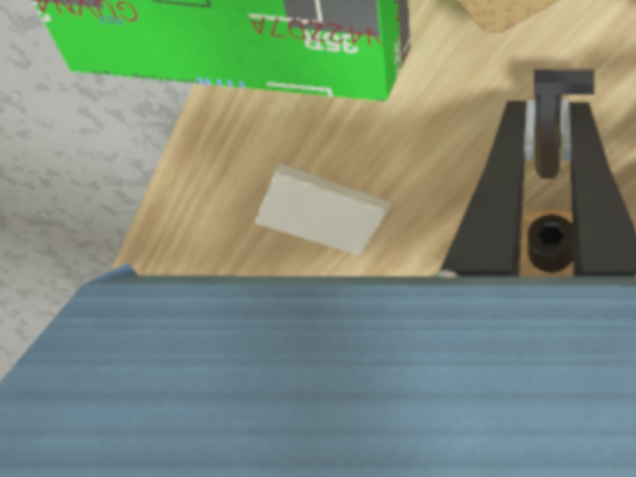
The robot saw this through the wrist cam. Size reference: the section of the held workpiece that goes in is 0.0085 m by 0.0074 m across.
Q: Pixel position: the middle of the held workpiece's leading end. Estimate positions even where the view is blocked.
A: (547, 172)
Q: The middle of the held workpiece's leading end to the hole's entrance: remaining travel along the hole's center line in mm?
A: 23 mm
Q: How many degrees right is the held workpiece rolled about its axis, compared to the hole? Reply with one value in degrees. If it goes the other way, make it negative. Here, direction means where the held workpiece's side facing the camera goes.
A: 0
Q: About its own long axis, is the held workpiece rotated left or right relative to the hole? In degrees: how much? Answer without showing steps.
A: 0°
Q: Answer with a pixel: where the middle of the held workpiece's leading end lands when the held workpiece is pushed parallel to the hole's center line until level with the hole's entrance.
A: (547, 215)
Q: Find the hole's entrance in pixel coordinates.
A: (551, 233)
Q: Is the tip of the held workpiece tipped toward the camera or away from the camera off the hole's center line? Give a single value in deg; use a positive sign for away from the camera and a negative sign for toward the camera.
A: 0
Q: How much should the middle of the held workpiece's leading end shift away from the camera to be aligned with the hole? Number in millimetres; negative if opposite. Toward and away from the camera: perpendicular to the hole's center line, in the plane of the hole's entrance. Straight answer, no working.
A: -8
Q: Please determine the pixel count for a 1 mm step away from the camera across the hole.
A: 2.4
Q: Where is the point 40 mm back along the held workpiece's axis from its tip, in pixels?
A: (548, 78)
